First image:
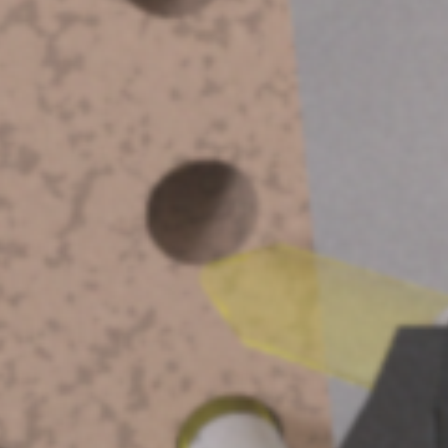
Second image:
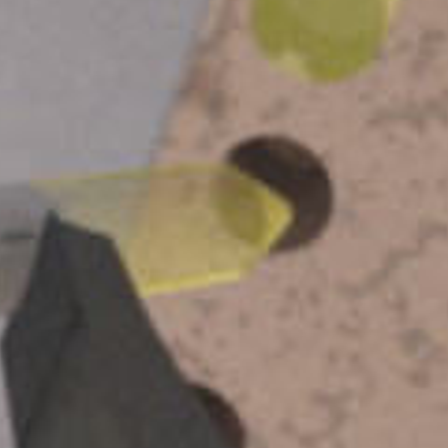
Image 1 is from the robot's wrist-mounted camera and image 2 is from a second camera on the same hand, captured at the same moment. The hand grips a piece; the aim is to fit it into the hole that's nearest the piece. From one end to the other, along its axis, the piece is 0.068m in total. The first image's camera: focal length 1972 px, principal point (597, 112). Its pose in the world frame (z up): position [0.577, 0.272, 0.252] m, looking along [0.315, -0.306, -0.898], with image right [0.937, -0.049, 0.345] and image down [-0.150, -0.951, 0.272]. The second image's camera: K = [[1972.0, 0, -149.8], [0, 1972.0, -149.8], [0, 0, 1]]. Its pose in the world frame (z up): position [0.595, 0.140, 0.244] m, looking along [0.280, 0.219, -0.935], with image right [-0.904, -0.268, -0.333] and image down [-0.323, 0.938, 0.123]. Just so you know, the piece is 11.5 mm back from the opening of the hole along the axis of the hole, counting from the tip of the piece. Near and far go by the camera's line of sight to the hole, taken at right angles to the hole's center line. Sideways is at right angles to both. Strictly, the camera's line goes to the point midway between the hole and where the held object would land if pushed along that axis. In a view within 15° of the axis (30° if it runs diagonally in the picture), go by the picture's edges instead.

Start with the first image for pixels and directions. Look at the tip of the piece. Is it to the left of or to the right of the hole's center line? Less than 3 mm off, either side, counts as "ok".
ok
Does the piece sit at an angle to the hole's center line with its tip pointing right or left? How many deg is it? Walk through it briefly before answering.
Tip at (209, 275)
20 mm back along its center line: (348, 322)
If it were straight, that would be at (247, 353)
The difference has a component of 104.7 px right
At about 11.27 px/mm, that's 104.7 / 11.27 = 9.3 mm
Its rear end leans asin(9.3 / 20) = 28° that way, so its tip points left
Final answer: left, 28°
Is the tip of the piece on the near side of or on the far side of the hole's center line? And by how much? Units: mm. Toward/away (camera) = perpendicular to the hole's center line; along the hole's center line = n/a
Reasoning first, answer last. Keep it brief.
The first image: tip at (209, 275), hole at (202, 212)
The second image: tip at (279, 212), hole at (272, 194)
Let g be the gap along the axis, d the offset away from the first image's camera, and s the offset to the right in the first image
s ≈ -2.2 mm
In the first image it looks 5.8 mm out along the axis: 0.36 g + 0.93 d + 0.01 s = 5.8
In the second image it looks 1.2 mm out along the axis: 0.31 g - 0.87 d + 0.38 s = 1.2
Solving: g = 11.6 mm, d = 1.8 mm
Final answer: far side, 1.8 mm
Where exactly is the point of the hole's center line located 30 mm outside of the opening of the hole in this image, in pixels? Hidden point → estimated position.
(257, 318)
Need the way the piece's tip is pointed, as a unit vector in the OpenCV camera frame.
[-0.76, -0.16, 0.63]
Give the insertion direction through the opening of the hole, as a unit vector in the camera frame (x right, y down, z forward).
[-0.34, -0.27, 0.90]
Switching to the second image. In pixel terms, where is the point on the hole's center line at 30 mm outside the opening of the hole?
(223, 299)
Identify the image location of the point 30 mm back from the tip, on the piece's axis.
(58, 241)
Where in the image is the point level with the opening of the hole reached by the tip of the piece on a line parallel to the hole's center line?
(295, 177)
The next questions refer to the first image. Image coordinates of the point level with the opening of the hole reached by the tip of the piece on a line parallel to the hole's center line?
(190, 237)
